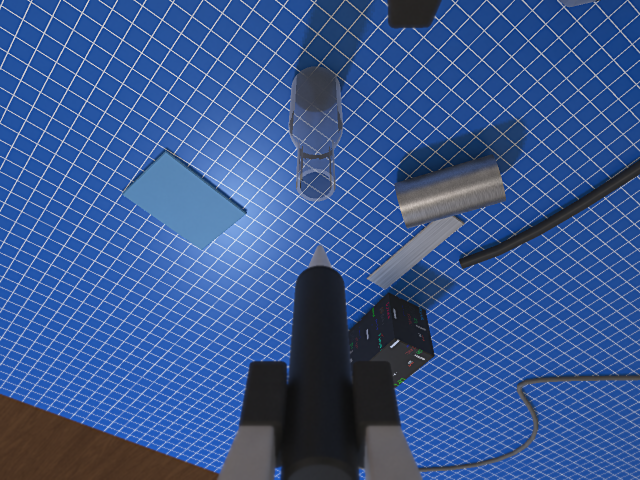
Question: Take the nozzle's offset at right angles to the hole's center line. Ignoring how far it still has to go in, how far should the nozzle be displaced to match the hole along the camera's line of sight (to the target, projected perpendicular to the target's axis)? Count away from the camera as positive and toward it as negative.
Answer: -3.2 mm

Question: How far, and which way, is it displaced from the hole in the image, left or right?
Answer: 1.5 mm right

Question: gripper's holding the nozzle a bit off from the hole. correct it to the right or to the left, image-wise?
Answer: to the left

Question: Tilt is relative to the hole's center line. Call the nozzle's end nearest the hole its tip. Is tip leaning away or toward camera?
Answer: away

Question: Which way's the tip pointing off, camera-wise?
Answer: Away from the camera.

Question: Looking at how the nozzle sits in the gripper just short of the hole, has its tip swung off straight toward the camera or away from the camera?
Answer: Its tip has swung 14° away from the camera.
